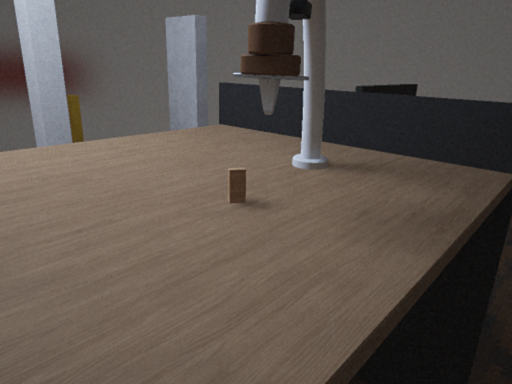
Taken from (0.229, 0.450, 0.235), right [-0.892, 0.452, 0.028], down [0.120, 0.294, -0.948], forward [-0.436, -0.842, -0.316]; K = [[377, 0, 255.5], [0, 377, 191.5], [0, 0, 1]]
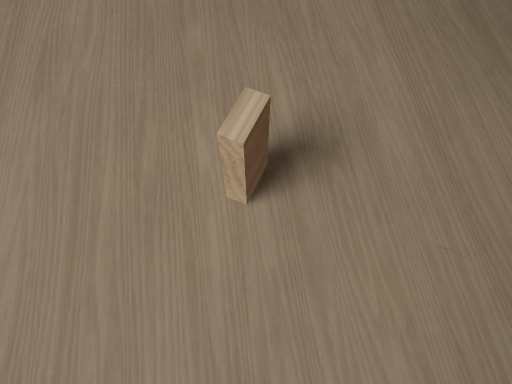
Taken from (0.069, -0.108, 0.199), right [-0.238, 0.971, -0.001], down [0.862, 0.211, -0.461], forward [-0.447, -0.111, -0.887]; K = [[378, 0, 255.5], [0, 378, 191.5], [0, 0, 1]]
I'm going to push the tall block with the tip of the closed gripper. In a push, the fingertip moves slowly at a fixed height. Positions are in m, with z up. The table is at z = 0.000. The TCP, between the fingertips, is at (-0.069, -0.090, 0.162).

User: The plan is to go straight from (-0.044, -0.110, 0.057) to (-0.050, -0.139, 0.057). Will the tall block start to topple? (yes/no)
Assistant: yes
